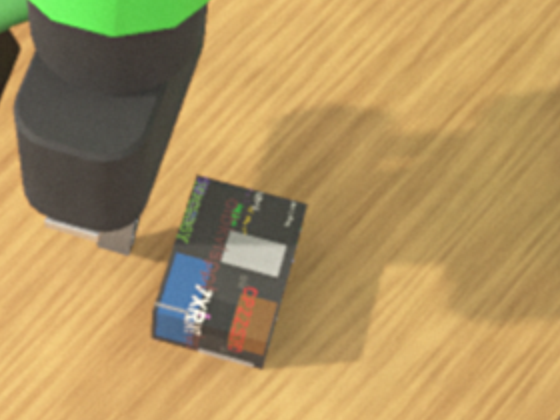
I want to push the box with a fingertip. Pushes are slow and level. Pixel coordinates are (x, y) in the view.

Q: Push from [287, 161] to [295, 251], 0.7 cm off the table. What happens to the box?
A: It slides, and turns clockwise by about 20° (seen from above).
